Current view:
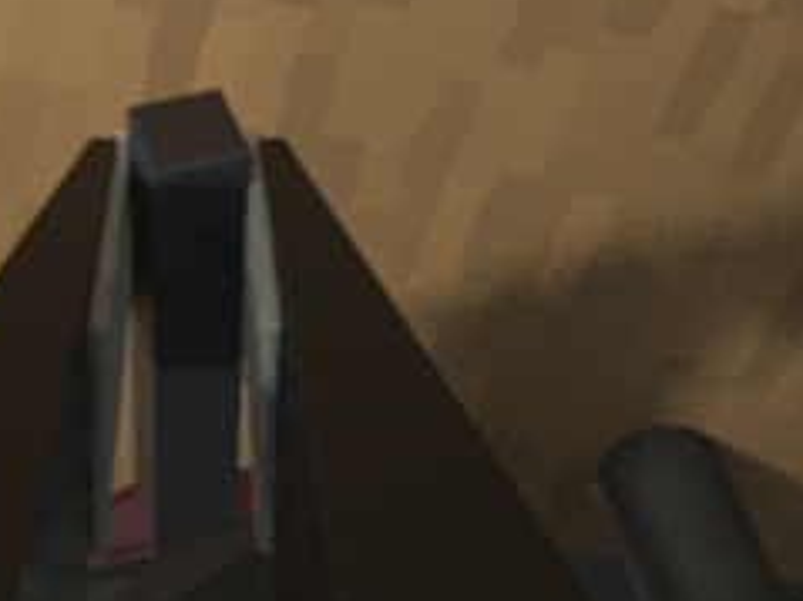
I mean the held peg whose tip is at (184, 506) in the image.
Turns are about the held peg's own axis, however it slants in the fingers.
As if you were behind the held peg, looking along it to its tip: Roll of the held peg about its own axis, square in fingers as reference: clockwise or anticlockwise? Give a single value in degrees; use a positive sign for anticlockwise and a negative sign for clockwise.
17.7

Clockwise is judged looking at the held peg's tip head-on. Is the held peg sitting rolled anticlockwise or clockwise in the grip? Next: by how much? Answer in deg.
17.7 degrees clockwise

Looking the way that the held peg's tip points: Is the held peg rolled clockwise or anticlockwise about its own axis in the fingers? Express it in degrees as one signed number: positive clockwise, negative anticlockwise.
-17.7
